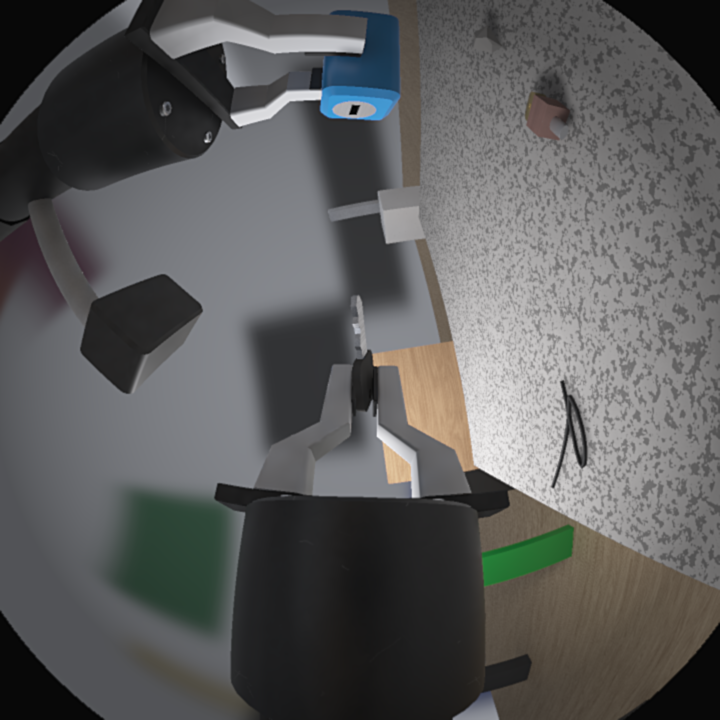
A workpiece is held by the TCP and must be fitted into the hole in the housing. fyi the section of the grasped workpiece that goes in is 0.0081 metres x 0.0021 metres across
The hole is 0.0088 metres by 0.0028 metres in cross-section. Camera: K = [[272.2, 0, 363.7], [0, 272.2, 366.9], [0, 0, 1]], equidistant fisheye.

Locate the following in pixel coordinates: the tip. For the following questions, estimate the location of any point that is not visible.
(355, 296)
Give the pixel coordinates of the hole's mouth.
(354, 110)
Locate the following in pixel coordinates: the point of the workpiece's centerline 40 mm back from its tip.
(366, 396)
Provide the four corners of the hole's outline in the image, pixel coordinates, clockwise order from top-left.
(351, 104), (360, 105), (356, 115), (348, 114)
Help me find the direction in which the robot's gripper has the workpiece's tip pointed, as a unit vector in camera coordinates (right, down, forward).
[-0.10, -0.91, -0.40]
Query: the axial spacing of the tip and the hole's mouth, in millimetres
67.1 mm
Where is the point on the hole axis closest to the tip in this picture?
(351, 296)
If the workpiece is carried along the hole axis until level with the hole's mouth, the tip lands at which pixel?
(358, 110)
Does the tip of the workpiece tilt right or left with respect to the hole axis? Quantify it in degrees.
left, 7°
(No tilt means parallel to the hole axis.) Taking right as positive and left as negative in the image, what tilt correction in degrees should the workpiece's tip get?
7°
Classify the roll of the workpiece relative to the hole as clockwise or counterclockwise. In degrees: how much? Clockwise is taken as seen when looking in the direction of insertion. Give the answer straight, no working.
counterclockwise, 23°
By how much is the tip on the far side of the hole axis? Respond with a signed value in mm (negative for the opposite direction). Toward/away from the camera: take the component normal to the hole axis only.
0.2
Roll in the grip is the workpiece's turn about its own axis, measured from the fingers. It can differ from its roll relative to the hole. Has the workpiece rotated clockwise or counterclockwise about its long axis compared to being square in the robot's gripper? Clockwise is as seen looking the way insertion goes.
counterclockwise
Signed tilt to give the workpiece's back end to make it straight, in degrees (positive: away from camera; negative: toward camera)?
+4°
